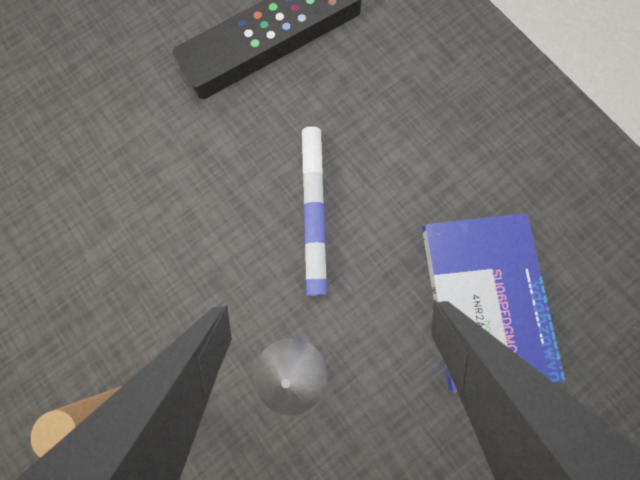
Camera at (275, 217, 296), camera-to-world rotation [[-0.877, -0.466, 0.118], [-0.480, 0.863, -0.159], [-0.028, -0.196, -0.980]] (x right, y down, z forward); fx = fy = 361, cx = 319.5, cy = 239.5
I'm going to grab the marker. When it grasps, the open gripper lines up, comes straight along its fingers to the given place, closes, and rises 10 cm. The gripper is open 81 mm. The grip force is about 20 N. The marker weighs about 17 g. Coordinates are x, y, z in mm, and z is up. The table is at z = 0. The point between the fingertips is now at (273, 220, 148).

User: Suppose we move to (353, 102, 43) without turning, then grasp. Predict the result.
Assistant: The fingers miss it, and close on air.

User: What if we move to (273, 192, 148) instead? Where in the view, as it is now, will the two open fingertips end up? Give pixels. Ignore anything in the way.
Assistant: (264, 261) and (461, 256)

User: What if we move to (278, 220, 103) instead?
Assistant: (246, 316) and (400, 312)
